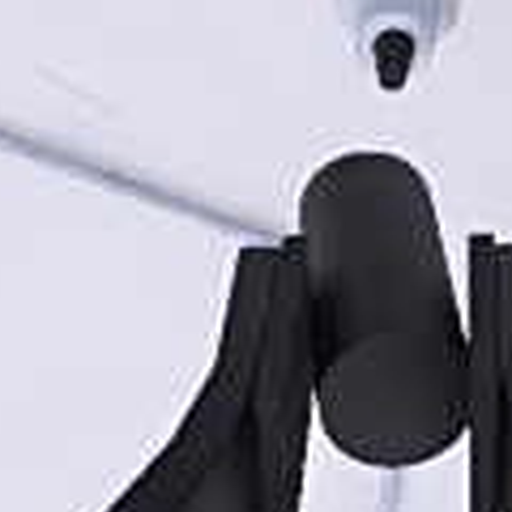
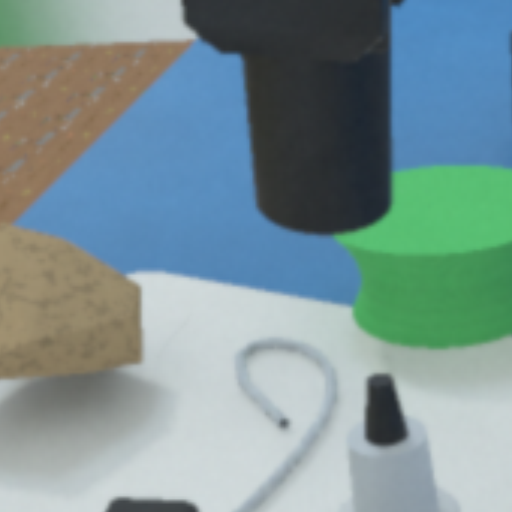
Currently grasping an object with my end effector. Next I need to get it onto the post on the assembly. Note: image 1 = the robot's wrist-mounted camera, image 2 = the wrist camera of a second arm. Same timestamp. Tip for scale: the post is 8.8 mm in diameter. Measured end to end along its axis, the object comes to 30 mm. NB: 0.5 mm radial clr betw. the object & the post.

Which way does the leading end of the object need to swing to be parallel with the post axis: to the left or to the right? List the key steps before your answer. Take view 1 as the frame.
Leading end at (365, 209)
20 mm back along its center line: (386, 330)
If it were straight, that would be at (354, 355)
The difference has a component of 29.9 px to the right
At about 12.67 px/mm, that's 29.9 / 12.67 = 2.4 mm
Its tail end leans asin(2.4 / 20) = 7° that way, so its leading end points to the left
Answer: right
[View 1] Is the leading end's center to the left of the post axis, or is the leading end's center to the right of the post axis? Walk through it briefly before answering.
Leading end at (365, 209), post at (392, 80)
Gap along the axis ≈ 16.7 mm
Pushed straight on, it lands at (373, 108)
Its miss has a component of 16.7 px to the left
Scale that way ≈ 10.46 px/mm
Offset = 16.7 / 10.46 = 1.6 mm
Answer: left
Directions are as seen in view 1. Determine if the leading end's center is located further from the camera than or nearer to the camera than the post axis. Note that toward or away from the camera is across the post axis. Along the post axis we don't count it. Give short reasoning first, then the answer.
View 1: leading end at (365, 209), post at (392, 80)
View 2: leading end at (324, 202), post at (379, 379)
Let g be the gap along the axis, d the offset away from view 1's camera, and s the offset to the right in view 1
s ≈ -1.6 mm
In view 1 it looks 11.5 mm out along the axis: 0.52 g + 0.85 d + 0.01 s = 11.5
In view 2 it looks 15.8 mm out along the axis: 0.88 g + 0.12 d - 0.46 s = 15.8
Solving: g = 16.7 mm, d = 3.4 mm
Answer: further
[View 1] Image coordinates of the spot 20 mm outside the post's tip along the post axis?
(384, 201)
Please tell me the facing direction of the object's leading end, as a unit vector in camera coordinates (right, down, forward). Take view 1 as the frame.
[-0.15, -0.40, 0.90]
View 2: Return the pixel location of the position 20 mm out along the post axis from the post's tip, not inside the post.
(352, 171)
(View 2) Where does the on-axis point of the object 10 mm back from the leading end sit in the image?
(319, 91)
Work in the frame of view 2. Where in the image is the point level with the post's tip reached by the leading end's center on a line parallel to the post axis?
(349, 371)
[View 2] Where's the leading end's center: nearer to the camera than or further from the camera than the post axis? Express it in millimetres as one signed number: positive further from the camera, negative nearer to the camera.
2.4
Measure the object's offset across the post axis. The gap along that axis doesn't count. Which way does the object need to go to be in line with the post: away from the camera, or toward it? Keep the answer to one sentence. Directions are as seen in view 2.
It needs to go toward the camera.
